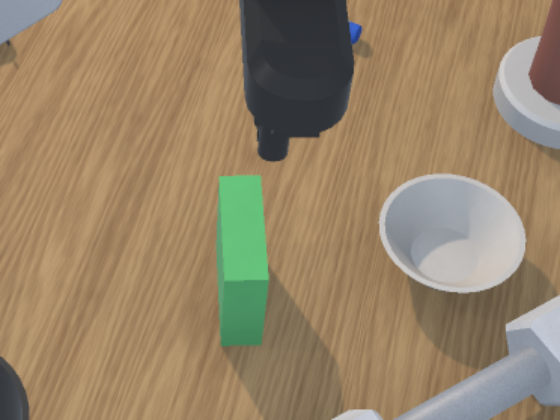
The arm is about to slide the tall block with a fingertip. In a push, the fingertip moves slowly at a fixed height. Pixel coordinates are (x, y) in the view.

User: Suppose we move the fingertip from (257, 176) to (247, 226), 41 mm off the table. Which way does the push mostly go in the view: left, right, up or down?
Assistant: down

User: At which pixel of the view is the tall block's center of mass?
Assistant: (240, 261)

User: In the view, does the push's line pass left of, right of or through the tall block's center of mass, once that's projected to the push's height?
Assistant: Through it

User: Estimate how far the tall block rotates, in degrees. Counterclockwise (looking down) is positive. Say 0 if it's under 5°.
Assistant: 0
